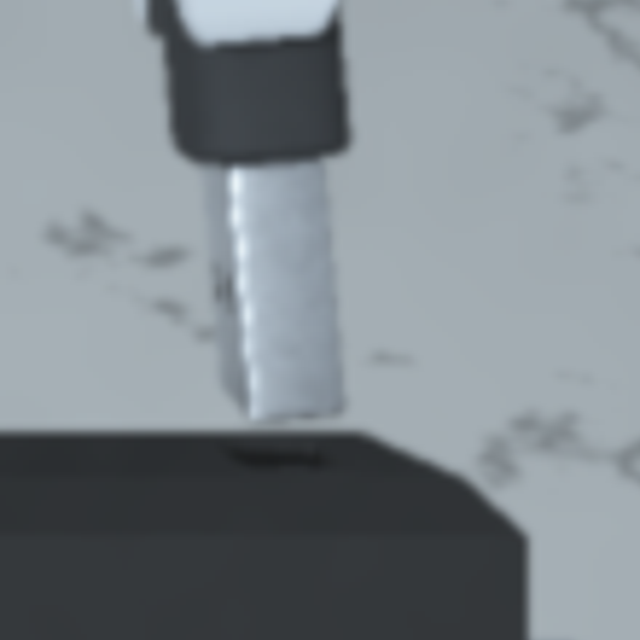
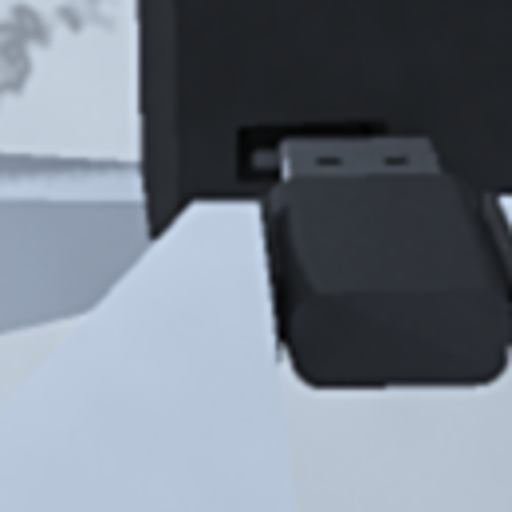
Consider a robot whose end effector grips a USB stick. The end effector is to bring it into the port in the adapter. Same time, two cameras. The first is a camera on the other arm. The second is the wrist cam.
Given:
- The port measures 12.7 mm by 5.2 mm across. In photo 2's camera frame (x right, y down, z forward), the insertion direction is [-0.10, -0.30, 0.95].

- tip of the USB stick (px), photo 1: (280, 402)
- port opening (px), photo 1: (284, 456)
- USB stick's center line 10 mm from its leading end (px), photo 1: (262, 195)
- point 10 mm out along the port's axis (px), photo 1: (283, 242)
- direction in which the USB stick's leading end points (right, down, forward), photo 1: [0.09, 0.99, 0.04]
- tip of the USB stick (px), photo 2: (356, 164)
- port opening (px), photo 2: (312, 151)
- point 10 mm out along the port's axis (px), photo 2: (330, 204)
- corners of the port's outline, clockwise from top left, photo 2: (235, 126), (389, 119), (388, 176), (235, 183)
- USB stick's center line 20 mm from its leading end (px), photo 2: (379, 257)
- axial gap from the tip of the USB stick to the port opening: 2.3 mm
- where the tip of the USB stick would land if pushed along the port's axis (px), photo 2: (351, 152)
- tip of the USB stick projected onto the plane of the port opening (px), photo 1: (281, 450)

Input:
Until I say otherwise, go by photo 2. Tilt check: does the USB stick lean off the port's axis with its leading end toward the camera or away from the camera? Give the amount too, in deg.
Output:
6° away

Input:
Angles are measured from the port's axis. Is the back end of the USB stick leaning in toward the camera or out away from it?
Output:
toward

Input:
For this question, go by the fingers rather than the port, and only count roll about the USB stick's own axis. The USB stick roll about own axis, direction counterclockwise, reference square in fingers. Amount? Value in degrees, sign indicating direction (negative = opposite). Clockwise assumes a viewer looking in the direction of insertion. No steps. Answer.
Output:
0

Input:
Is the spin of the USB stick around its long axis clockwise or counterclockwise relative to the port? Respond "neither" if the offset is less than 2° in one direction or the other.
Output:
neither

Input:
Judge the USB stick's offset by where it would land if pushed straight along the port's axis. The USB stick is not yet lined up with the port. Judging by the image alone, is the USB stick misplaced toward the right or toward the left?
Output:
Toward the right

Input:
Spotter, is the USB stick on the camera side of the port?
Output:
No

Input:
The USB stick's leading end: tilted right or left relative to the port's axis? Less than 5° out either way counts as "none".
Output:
none

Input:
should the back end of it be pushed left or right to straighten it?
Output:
right
